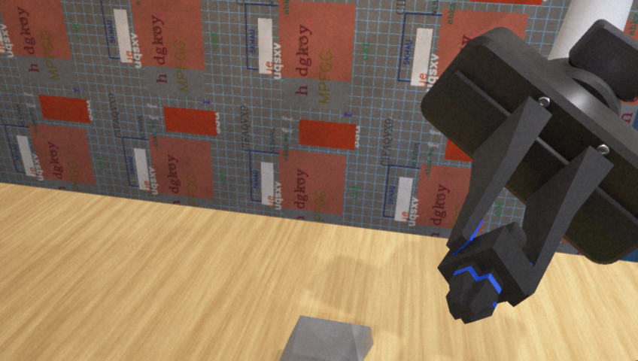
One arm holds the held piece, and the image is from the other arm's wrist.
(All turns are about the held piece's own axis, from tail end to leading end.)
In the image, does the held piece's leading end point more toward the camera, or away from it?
toward

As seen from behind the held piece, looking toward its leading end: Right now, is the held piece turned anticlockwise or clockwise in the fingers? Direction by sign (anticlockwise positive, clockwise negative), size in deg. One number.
15.9

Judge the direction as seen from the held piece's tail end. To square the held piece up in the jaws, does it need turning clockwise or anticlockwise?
clockwise
